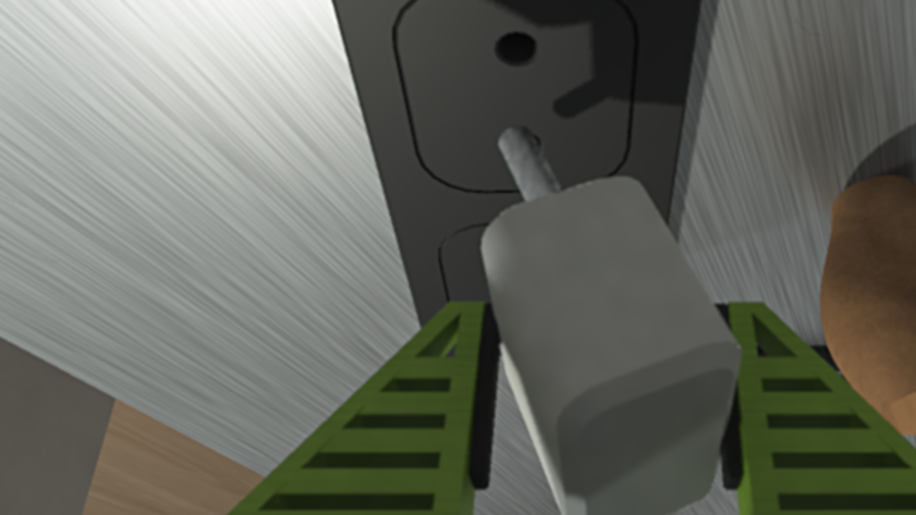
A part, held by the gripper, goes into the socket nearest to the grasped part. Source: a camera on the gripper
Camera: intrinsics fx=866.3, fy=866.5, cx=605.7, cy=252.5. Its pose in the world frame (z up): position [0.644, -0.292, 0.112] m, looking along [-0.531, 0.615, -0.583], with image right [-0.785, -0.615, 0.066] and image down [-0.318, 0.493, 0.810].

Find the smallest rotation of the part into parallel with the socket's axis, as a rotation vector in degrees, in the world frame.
[-14, 13, 0]
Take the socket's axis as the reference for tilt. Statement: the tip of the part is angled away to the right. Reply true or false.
false
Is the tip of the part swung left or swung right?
It's swung left.
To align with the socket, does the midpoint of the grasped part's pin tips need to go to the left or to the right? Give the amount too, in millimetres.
Right, 0.1 mm
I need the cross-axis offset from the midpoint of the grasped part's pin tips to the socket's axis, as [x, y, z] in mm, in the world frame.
[-0.1, -0.1, 0.0]
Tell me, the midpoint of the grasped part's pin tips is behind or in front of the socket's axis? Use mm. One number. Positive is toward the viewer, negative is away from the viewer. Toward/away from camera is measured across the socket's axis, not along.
0.0
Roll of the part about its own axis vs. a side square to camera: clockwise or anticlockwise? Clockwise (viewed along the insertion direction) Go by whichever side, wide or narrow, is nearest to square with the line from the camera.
Clockwise
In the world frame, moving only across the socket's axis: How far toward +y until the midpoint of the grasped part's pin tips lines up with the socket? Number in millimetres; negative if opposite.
-0.1
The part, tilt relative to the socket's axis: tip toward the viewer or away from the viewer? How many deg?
Away, 4.3°
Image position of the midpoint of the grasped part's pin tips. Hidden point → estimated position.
(521, 189)
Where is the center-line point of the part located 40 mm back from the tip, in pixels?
(644, 446)
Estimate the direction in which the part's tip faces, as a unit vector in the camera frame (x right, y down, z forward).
[-0.38, -0.72, 0.58]
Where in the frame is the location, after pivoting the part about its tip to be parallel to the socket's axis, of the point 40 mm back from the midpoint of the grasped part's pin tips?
(524, 480)
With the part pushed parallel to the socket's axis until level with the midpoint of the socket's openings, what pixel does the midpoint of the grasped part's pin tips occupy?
(520, 100)
